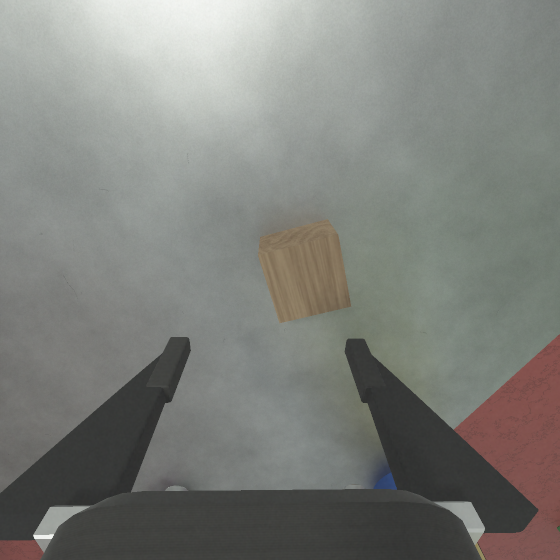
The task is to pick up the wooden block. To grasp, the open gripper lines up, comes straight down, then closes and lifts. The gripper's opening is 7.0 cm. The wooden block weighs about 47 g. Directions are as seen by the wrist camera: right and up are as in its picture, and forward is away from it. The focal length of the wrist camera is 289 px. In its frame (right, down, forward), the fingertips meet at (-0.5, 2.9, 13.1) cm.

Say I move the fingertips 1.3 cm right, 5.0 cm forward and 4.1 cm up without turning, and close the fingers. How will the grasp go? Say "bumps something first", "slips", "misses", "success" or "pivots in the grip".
success

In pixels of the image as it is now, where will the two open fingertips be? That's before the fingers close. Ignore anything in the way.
(236, 260) and (347, 262)

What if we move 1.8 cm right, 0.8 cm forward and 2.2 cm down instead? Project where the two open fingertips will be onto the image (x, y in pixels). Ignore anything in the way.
(233, 386) and (378, 387)

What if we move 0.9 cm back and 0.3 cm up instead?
(183, 340) and (350, 342)
